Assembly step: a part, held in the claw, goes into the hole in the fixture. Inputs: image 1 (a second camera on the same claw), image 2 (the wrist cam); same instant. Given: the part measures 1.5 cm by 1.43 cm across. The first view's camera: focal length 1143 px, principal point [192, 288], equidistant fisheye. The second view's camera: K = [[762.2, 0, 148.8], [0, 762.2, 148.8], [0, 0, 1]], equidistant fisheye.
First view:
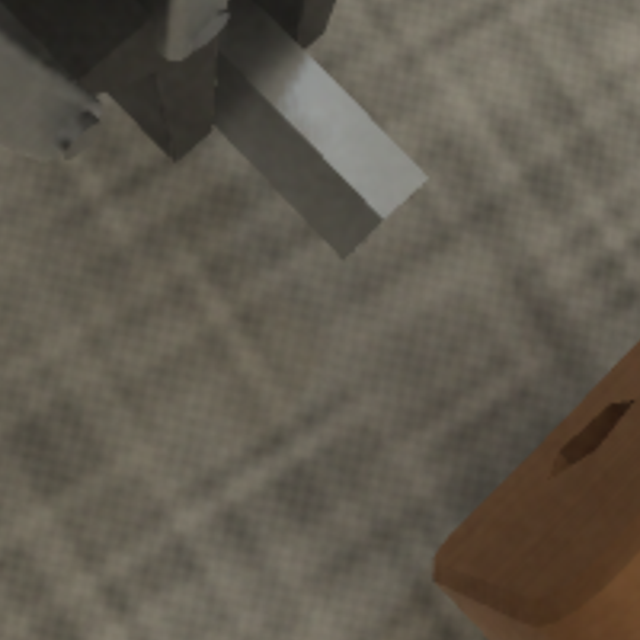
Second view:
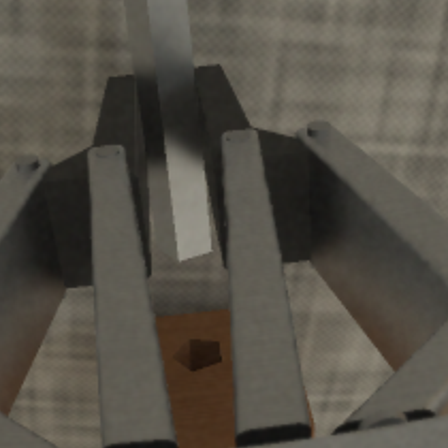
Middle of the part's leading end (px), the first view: [387, 219]
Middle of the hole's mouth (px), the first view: [589, 437]
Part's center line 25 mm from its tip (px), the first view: [253, 81]
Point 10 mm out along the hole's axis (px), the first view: [538, 381]
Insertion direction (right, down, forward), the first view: [0.68, 0.73, -0.11]
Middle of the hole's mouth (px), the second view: [198, 353]
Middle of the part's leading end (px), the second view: [186, 244]
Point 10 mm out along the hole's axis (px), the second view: [195, 327]
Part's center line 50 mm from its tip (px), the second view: [166, 67]
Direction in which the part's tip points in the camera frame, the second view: [0.12, 0.90, 0.42]
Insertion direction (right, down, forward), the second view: [0.12, 0.90, 0.42]
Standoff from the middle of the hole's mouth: 38.5 mm
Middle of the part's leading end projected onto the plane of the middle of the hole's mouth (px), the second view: [198, 354]
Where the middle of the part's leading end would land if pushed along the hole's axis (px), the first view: [589, 437]
